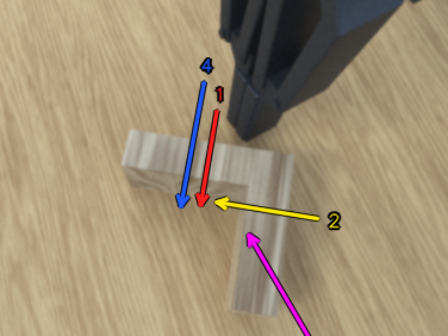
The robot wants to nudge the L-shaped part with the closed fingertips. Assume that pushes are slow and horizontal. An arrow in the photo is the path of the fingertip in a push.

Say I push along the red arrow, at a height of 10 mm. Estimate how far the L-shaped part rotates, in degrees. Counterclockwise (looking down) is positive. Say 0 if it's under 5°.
29
